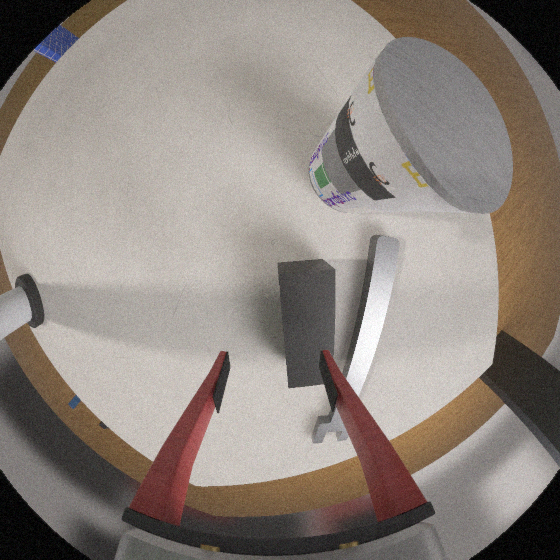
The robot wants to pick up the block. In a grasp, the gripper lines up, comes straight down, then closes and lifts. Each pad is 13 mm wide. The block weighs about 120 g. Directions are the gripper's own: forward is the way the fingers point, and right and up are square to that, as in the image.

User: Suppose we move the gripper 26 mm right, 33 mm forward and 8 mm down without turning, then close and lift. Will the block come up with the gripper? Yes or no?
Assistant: Yes
